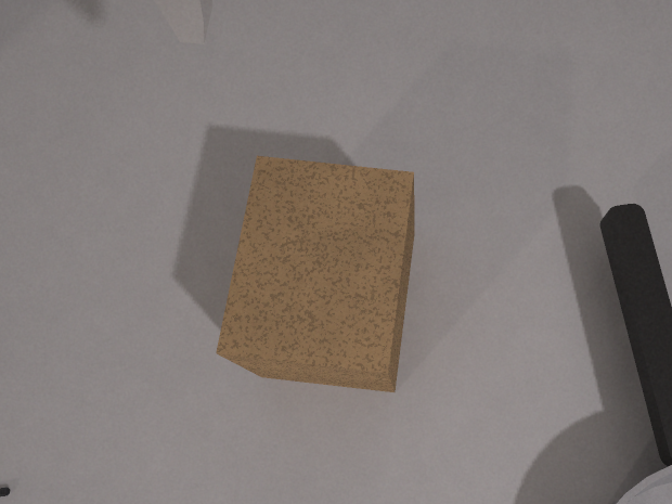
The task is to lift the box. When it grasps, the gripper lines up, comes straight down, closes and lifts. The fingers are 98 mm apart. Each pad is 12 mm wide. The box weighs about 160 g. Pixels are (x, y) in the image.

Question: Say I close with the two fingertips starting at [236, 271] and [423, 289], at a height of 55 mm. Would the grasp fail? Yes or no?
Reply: No
